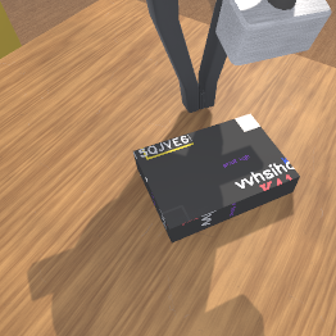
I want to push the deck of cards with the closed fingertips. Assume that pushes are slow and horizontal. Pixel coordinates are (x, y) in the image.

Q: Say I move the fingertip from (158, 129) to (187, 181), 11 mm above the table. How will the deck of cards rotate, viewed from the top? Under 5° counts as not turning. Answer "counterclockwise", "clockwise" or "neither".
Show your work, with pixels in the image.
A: In the image, it goes mostly down.
The center of mass is at (214, 172).
The push's line passes left of the center of mass.
Pushing down, left of the center of mass, turns it counterclockwise.
Answer: counterclockwise
